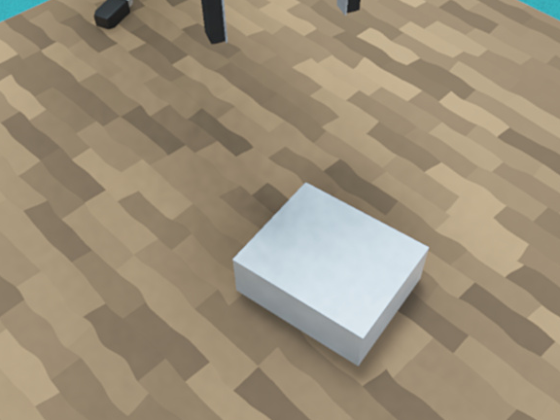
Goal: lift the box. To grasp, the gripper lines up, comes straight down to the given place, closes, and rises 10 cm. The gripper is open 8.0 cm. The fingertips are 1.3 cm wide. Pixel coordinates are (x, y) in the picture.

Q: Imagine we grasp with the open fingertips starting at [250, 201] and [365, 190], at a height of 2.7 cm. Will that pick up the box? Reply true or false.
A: false
